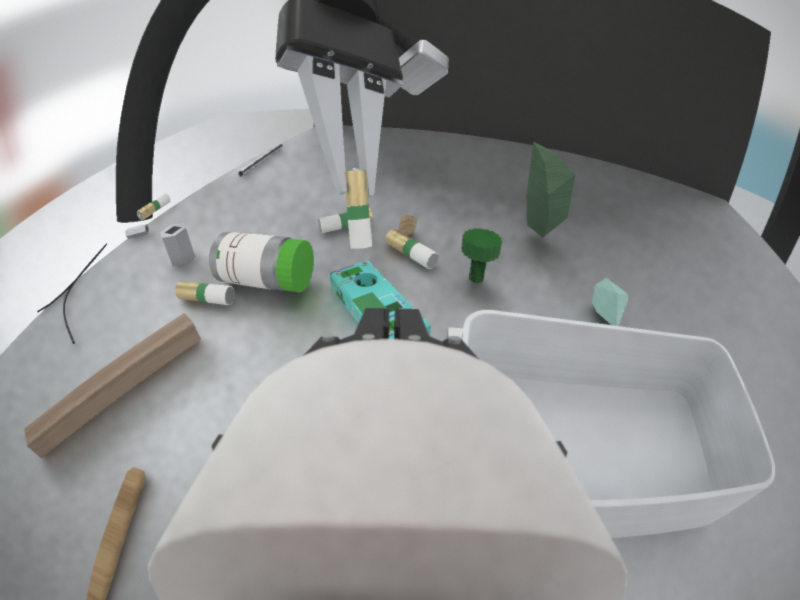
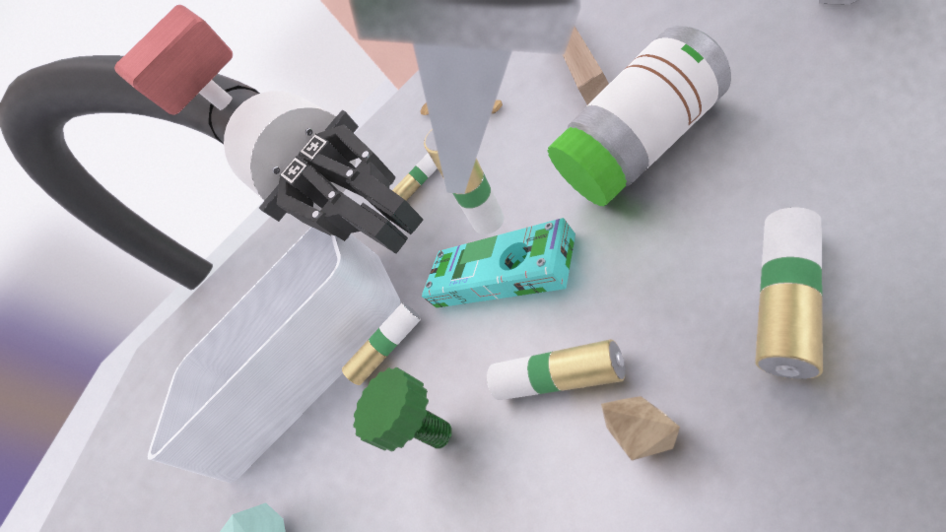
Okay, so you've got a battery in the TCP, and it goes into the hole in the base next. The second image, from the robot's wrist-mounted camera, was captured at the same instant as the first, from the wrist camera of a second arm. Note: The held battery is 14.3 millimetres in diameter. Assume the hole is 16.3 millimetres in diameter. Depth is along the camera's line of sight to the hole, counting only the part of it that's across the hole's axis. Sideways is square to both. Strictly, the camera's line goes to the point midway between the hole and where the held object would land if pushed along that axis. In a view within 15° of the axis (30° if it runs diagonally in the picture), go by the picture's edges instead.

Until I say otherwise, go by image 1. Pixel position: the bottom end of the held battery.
(361, 246)
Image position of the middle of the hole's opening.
(365, 279)
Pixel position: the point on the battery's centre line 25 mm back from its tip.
(358, 209)
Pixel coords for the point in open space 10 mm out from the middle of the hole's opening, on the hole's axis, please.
(365, 267)
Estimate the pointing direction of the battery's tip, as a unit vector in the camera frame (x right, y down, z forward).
[0.07, 0.94, 0.34]
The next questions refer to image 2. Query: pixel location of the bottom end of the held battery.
(488, 221)
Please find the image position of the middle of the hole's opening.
(513, 256)
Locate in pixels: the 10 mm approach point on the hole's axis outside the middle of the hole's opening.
(501, 243)
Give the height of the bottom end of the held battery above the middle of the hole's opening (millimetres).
25 mm
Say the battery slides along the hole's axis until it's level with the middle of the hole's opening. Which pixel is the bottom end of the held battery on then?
(519, 254)
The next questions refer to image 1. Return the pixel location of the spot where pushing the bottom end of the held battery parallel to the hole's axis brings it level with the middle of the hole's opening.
(363, 277)
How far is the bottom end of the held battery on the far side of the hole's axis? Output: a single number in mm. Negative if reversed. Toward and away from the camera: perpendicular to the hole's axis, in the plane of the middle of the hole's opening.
3
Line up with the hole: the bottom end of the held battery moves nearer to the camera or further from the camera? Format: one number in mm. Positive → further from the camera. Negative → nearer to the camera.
-3
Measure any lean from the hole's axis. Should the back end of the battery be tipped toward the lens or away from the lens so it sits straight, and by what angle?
Toward the lens, 20.6°
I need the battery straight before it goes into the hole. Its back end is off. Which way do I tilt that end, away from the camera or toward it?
Toward the camera.
